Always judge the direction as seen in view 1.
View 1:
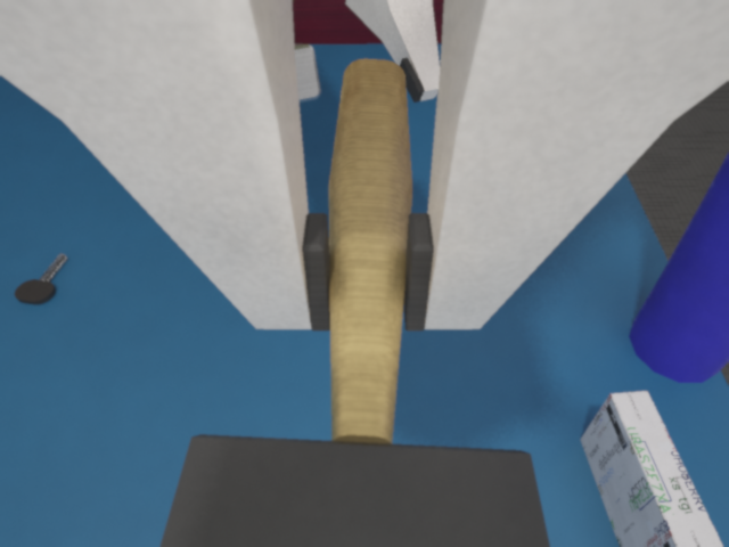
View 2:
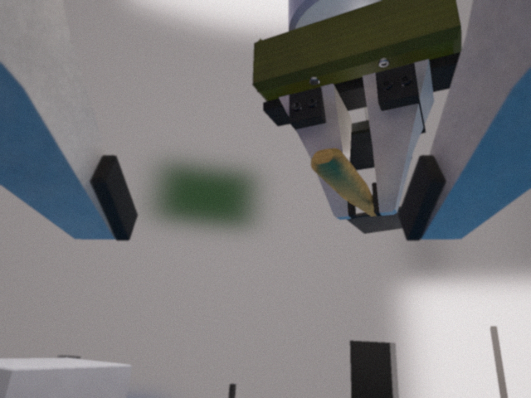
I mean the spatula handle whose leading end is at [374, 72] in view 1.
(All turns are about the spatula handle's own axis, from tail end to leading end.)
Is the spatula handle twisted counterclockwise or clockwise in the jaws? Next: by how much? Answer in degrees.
clockwise, 3 deg
